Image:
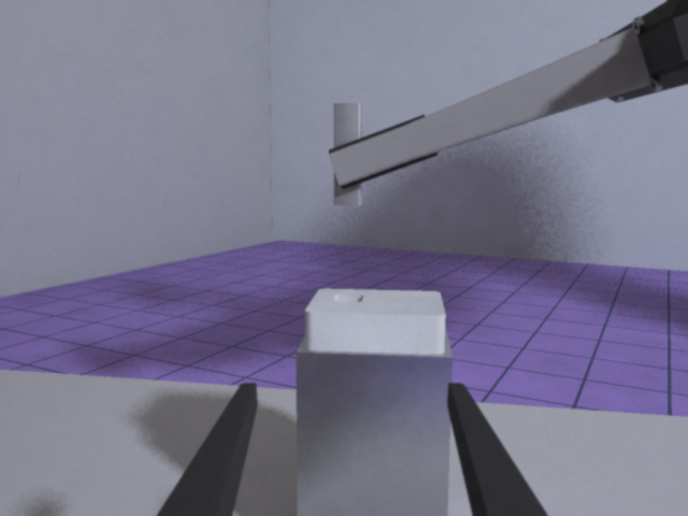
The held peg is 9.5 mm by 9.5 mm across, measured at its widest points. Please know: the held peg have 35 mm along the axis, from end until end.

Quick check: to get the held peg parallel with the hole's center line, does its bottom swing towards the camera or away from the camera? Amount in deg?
0°
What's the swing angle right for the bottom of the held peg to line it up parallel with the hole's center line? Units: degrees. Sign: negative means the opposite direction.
0
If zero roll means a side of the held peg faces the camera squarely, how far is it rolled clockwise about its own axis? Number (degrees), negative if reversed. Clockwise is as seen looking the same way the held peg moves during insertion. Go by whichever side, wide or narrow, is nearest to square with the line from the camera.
5
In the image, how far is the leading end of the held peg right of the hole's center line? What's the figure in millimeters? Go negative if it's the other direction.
-0.1
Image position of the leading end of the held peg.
[348, 204]
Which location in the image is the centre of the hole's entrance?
[348, 298]
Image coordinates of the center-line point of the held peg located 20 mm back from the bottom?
[348, 147]
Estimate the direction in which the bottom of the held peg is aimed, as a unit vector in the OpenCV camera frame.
[0.00, 0.99, 0.15]
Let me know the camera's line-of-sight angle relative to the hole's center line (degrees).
77
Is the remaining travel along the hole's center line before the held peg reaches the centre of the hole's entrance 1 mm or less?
no
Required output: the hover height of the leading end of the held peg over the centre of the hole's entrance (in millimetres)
34.1
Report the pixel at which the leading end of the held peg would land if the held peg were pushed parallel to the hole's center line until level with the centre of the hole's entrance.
[347, 298]
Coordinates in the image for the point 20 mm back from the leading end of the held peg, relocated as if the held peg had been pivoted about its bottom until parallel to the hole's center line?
[348, 147]
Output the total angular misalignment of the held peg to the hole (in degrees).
0
